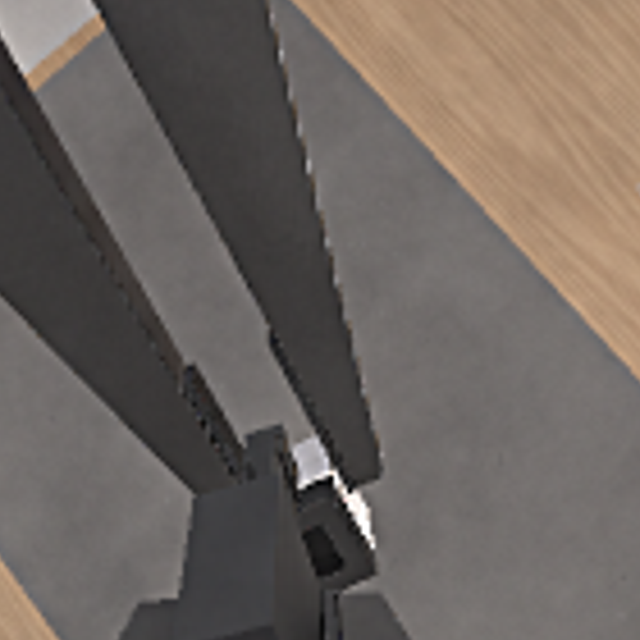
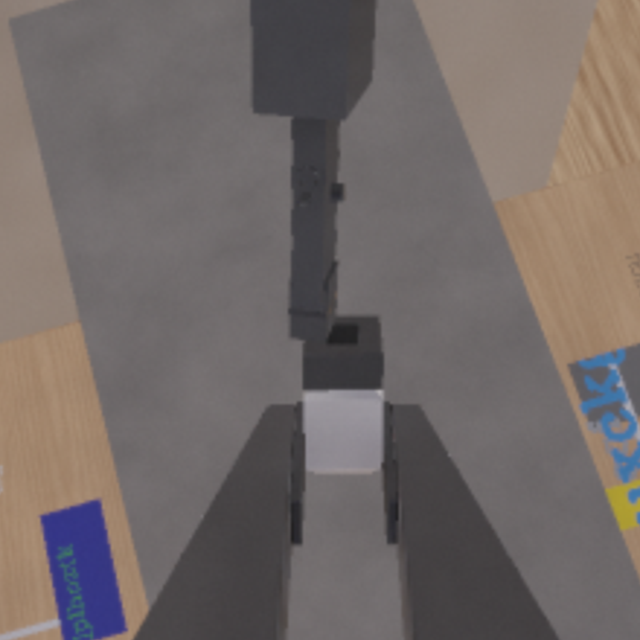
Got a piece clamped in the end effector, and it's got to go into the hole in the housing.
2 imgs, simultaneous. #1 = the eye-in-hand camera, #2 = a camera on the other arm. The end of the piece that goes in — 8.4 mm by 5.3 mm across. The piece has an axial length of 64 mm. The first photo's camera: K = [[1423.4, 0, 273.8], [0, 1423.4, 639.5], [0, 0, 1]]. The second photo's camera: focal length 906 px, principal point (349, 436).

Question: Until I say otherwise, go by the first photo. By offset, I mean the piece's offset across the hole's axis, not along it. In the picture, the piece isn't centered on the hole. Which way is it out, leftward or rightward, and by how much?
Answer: Leftward, 5 mm
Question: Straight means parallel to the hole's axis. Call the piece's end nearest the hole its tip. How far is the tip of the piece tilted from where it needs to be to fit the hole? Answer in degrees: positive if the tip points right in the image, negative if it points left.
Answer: +2.9°
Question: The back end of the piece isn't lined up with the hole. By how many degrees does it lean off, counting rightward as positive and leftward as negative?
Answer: -2.9°
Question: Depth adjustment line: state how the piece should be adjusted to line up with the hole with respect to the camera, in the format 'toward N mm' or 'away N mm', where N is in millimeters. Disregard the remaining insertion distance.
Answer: away 24 mm
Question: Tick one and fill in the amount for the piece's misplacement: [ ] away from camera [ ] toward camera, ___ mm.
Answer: Toward camera, 24 mm
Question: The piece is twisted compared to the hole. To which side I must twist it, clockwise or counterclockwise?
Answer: Counterclockwise
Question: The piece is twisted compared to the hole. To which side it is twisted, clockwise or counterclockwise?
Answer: Clockwise
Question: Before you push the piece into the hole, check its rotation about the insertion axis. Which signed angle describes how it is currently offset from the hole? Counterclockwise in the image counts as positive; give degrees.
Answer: -9.0°
